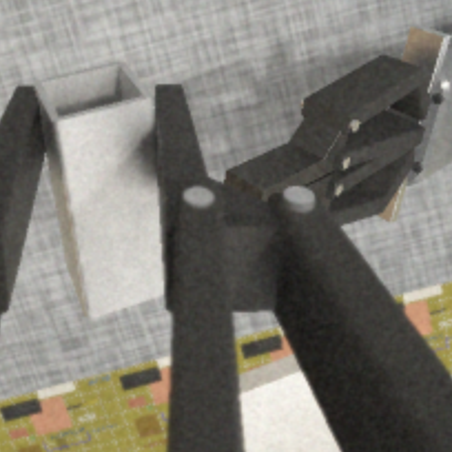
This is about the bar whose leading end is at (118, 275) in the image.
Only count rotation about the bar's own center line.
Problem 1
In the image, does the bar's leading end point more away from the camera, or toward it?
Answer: Away
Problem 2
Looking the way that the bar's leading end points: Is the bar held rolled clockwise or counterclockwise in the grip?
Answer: Counterclockwise
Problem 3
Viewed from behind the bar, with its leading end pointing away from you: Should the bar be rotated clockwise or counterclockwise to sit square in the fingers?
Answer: Clockwise
